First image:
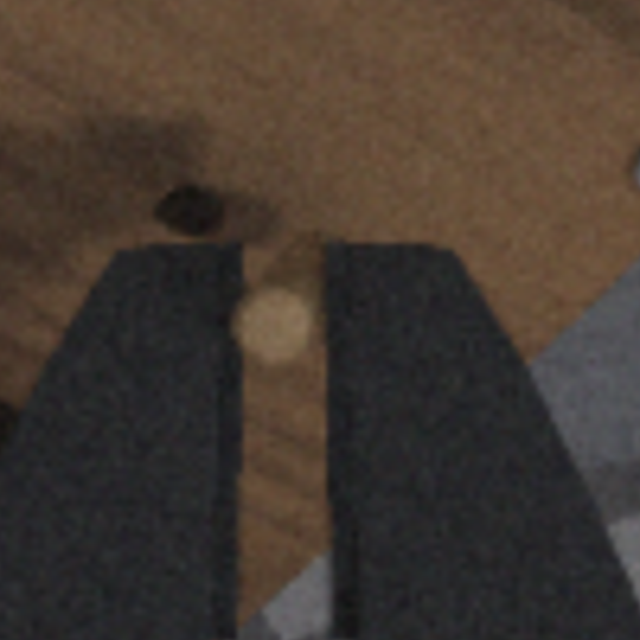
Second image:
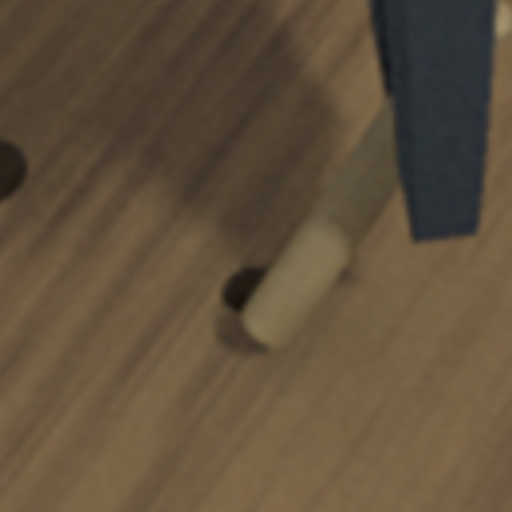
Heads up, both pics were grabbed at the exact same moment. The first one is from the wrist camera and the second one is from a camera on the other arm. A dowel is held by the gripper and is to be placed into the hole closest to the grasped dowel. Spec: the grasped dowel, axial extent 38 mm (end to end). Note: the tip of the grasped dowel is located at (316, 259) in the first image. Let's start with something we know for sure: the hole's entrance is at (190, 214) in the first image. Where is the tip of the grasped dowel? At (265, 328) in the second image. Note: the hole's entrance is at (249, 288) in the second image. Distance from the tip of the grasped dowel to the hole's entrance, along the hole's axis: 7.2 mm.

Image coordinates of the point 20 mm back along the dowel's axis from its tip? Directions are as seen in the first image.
(294, 291)
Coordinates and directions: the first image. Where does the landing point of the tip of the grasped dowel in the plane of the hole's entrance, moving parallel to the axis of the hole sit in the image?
(315, 203)
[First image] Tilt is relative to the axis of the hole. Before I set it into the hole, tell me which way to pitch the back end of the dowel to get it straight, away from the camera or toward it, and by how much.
Away from the camera by 33°
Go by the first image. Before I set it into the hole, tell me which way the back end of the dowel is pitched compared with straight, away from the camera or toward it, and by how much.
Toward the camera by 33°
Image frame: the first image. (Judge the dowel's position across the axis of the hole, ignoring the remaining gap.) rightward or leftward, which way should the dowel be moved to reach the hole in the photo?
leftward
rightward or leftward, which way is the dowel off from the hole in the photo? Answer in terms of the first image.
rightward
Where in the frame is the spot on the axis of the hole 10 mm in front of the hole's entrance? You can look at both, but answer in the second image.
(238, 219)
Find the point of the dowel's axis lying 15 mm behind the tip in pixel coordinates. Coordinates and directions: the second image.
(347, 210)
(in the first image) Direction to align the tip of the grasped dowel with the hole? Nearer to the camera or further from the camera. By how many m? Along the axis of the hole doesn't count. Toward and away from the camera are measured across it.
0.0013 m further
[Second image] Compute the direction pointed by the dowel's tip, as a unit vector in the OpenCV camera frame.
[-0.41, 0.64, 0.64]
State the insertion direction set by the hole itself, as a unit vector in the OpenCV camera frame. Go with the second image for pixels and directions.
[0.13, 0.59, 0.79]
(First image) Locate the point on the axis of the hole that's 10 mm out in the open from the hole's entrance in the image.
(186, 294)
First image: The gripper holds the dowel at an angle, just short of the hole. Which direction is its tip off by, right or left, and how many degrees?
Right, 6 degrees
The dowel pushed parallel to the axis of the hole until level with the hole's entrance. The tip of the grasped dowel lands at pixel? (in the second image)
(273, 376)
